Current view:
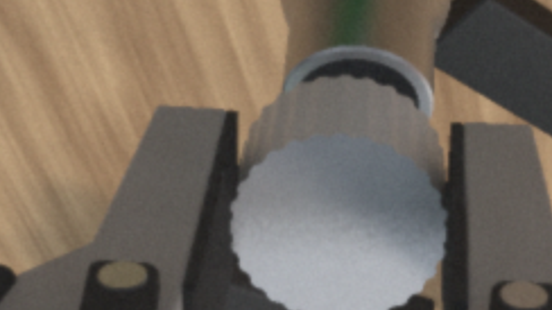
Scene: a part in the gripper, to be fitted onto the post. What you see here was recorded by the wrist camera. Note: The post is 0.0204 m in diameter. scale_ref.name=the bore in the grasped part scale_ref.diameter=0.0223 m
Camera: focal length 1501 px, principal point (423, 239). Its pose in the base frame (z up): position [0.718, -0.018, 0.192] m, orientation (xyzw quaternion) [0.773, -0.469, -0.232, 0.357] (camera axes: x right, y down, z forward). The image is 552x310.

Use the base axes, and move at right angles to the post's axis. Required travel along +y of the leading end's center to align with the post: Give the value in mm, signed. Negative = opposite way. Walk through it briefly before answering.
Move right ≈ 1.2 mm, along [0.37, -0.93, 0.00]
Move farther from the camera ≈ 0.8 mm, along [-0.93, -0.37, 0.00]
y: 1.2 × -0.93 + 0.8 × -0.37 = -1.4 mm
=> -1.4
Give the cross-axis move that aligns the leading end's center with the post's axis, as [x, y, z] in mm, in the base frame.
[-0.3, -1.4, 0.0]
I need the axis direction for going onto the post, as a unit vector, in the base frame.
[0.00, 0.00, -1.00]
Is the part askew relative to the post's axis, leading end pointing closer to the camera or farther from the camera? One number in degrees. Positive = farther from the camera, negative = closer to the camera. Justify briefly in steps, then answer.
Leading end at (343, 167)
10 mm back along its center line: (340, 207)
If it were straight, that would be at (338, 228)
The difference has a component of 17.1 px closer to the camera
At about 5.28 px/mm, that's 17.1 / 5.28 = 3.2 mm
Its back end leans asin(3.2 / 10) = 19° that way, so its leading end points farther from the camera
=> 19
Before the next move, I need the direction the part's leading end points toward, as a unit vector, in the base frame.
[-0.30, -0.12, -0.95]
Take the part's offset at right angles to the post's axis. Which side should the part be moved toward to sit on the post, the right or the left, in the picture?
right
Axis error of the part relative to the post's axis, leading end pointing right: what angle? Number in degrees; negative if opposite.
0
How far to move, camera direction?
0.8 mm away from the camera.
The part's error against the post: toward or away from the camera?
Toward
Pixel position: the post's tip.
(357, 104)
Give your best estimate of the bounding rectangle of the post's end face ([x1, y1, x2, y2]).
[283, 50, 430, 154]
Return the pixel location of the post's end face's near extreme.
(361, 50)
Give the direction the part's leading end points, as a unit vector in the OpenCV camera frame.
[-0.01, -0.52, 0.85]
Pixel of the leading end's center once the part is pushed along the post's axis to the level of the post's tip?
(348, 99)
